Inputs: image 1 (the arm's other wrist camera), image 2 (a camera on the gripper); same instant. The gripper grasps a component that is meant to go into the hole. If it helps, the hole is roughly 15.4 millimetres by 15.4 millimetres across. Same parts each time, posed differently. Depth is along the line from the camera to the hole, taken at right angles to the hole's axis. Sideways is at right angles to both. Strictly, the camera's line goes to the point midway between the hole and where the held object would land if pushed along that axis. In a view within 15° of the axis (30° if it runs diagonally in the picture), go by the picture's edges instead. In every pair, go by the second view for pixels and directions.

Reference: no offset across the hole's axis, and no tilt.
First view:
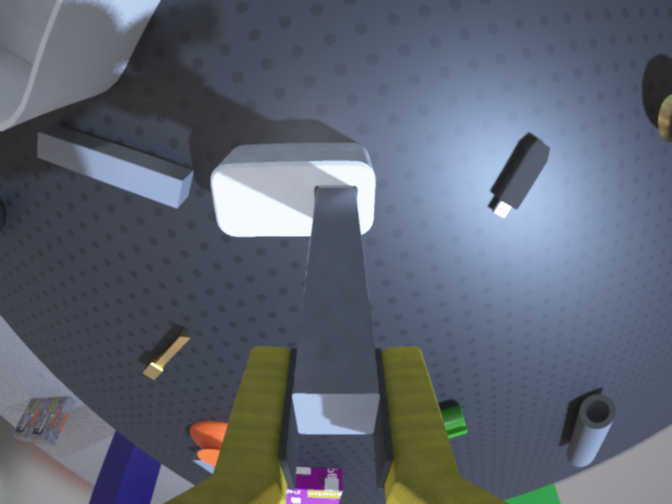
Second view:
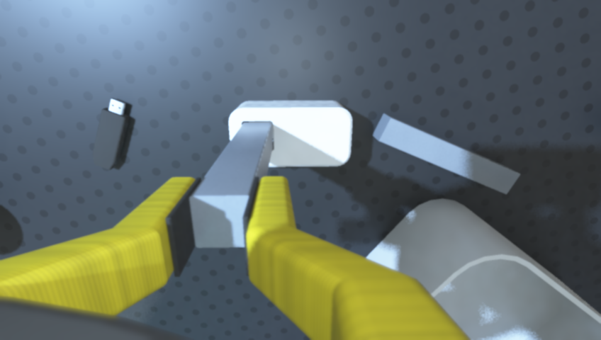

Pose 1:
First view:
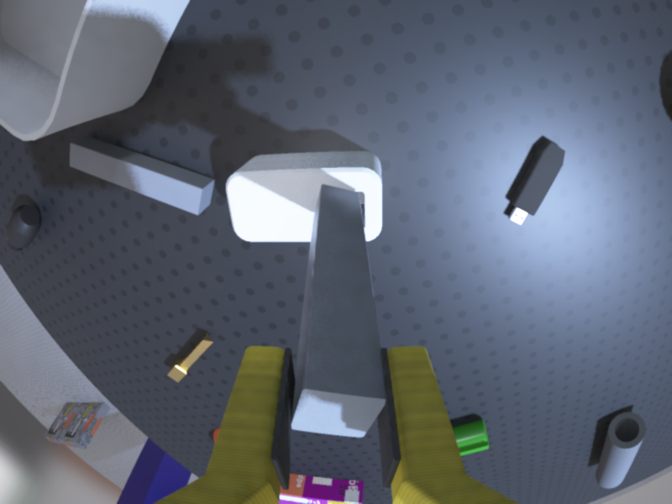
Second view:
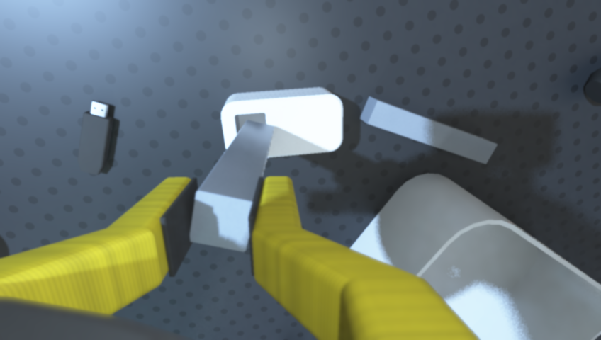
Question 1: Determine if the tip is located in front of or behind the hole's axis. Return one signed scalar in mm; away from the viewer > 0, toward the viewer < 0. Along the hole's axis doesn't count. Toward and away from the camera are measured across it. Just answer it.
3
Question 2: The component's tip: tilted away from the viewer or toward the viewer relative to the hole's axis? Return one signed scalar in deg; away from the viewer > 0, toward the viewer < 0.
2
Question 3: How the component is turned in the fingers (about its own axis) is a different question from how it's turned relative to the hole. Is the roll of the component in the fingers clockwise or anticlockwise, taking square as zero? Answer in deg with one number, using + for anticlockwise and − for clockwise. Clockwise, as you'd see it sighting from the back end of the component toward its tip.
-14
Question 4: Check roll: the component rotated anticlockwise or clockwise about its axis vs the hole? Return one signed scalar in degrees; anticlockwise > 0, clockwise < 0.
-17
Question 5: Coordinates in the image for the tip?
(257, 136)
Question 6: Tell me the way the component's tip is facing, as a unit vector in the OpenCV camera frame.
[-0.02, -0.33, 0.94]

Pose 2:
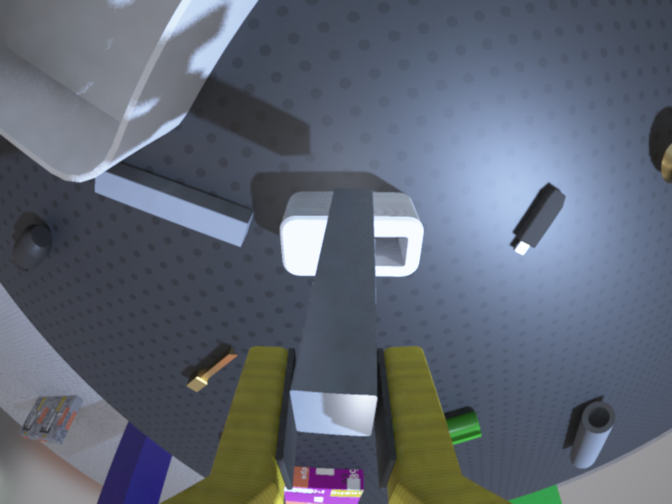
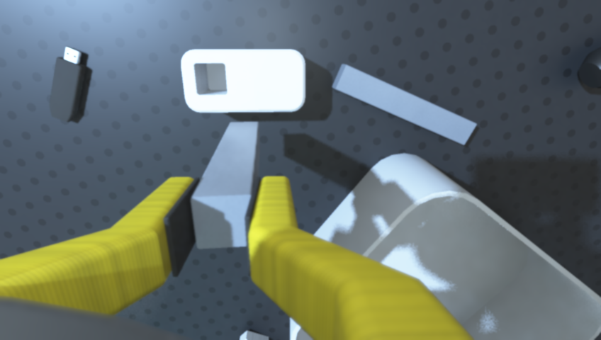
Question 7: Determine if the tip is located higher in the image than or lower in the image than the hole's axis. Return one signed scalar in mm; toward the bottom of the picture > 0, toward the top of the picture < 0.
26
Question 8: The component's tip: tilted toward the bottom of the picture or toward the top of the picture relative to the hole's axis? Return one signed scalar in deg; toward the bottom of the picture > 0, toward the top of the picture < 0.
0
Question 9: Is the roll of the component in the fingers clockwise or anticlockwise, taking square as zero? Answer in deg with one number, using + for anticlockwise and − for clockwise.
0
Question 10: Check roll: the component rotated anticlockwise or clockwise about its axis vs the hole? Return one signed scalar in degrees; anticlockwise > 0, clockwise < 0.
0
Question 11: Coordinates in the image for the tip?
(245, 136)
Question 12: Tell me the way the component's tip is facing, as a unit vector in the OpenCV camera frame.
[-0.10, -0.34, 0.94]

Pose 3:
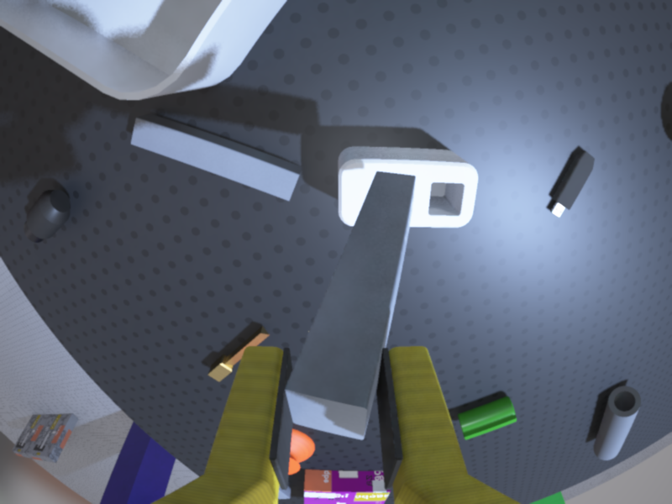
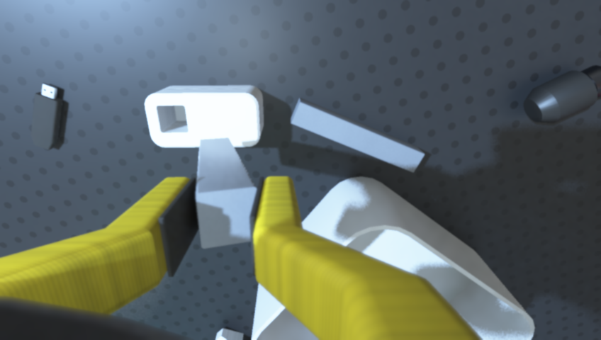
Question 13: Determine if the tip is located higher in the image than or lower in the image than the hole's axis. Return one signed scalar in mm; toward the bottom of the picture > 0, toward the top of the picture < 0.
11
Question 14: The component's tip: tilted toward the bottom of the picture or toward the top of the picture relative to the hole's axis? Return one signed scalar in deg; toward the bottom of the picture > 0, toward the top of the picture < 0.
9
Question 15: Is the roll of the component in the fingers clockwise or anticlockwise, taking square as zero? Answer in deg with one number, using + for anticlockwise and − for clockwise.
1
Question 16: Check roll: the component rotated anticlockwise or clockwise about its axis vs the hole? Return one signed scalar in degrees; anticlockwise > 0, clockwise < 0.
0
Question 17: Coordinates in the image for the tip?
(215, 152)
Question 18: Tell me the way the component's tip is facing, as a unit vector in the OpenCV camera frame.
[-0.28, -0.23, 0.93]

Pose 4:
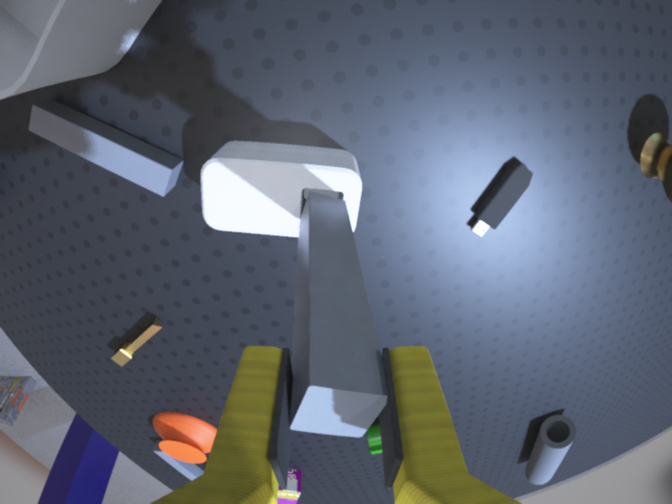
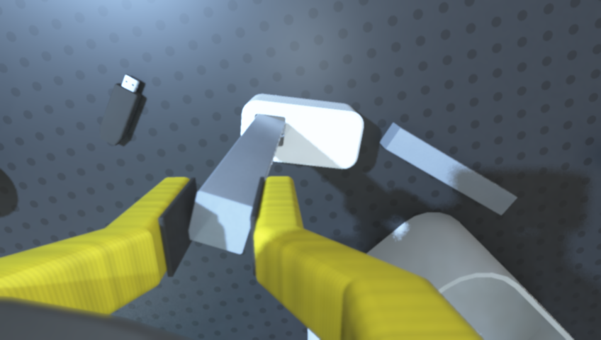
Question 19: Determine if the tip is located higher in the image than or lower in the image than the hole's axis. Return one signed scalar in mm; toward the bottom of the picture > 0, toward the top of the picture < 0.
0
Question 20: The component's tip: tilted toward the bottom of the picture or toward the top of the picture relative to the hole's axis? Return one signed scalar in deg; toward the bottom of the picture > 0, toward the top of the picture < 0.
-2
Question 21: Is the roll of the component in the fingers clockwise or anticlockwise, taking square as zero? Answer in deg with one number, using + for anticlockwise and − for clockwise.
-18
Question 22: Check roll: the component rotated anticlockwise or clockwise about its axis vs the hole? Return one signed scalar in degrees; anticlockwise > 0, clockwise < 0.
-11
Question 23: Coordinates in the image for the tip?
(267, 130)
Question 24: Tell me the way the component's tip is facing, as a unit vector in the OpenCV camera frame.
[0.04, -0.37, 0.93]
